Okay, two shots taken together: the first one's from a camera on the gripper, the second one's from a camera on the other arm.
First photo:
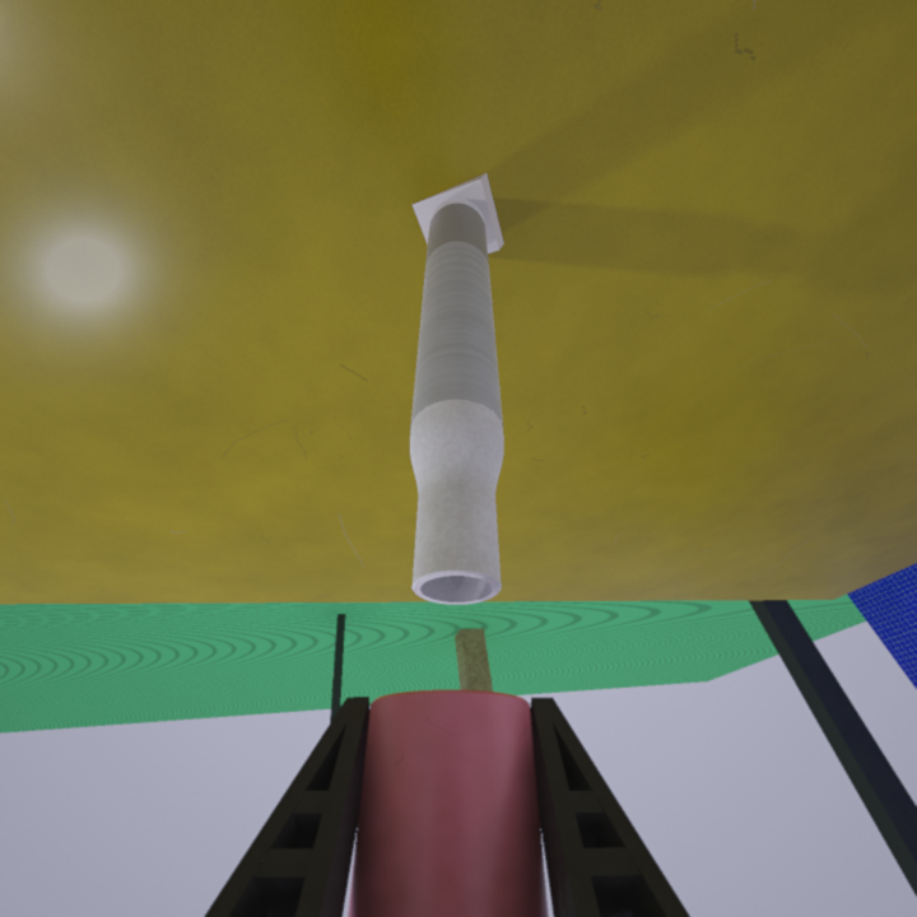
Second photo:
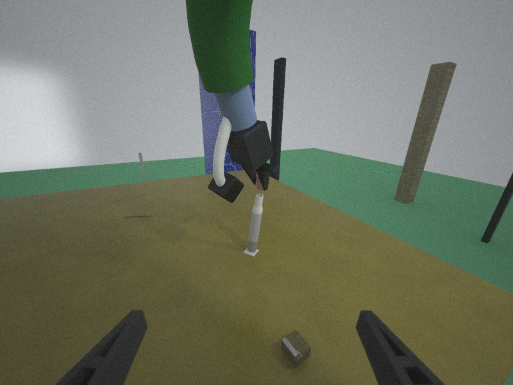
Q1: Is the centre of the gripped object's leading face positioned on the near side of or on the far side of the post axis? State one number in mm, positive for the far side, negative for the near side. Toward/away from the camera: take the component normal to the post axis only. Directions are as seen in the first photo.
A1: 0.0
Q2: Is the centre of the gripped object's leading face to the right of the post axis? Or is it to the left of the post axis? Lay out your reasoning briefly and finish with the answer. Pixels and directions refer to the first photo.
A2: Leading end at [450, 703], post at [456, 590]
Gap along the axis ≈ 14.5 mm
Pushed straight on, it lands at [451, 590]
Its miss has a component of 5.2 px left
Scale that way ≈ 6.83 px/mm
Offset = 5.2 / 6.83 = 0.8 mm
Answer: Left
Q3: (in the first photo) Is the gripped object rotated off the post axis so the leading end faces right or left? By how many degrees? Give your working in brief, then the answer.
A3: Leading end at [450, 703]
10 mm back along its center line: [449, 806]
If it were straight, that would be at [449, 806]
The difference has a component of 0.0 px right
At about 9.03 px/mm, that's 0.0 / 9.03 = 0.0 mm
Its back end leans asin(0.0 / 10) = 0° that way
Answer: 0°
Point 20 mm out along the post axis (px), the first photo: [456, 757]
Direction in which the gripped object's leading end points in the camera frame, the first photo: [0.00, -0.79, 0.61]
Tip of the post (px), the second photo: [259, 195]
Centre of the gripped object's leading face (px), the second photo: [261, 187]
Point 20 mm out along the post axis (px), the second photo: [261, 184]
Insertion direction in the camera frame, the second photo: [-0.13, 0.91, 0.40]
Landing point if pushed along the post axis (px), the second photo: [259, 195]
